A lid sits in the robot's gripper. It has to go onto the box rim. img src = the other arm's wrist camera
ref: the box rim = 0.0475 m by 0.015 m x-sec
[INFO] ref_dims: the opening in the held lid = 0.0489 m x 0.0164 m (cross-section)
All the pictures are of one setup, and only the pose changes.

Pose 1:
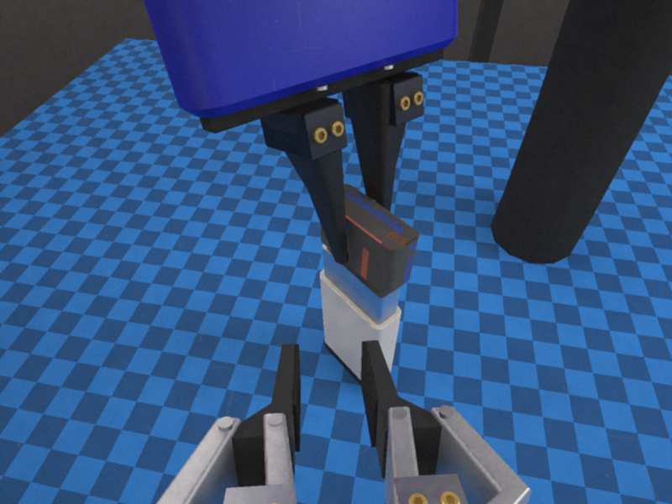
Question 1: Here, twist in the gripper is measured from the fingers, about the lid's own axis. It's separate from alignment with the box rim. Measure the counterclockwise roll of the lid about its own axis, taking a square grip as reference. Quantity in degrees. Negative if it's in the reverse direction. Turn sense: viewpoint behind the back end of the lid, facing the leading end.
0.0
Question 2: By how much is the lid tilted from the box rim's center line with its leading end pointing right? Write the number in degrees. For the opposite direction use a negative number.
-2.0
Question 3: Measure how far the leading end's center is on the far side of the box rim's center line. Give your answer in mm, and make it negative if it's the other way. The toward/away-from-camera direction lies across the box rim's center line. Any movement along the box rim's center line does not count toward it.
-1.8
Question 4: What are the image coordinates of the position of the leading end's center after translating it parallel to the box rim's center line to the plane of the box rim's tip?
(363,266)
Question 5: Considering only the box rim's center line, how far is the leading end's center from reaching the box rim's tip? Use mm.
7.0 mm

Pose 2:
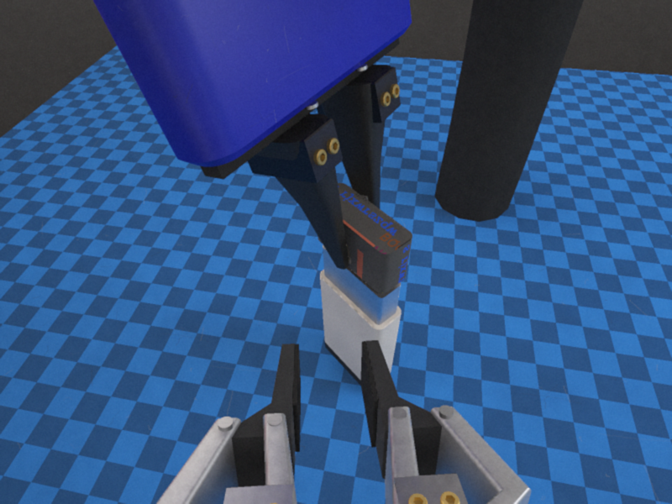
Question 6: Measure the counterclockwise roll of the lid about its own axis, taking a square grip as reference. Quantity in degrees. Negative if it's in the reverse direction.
-16.8
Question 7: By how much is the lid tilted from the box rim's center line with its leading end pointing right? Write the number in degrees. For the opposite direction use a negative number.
-0.1
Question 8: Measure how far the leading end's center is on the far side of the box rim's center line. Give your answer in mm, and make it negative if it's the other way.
0.3
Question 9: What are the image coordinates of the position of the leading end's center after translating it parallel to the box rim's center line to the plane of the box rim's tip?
(359,263)
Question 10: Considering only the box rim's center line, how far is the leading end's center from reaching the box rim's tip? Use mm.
6.0 mm
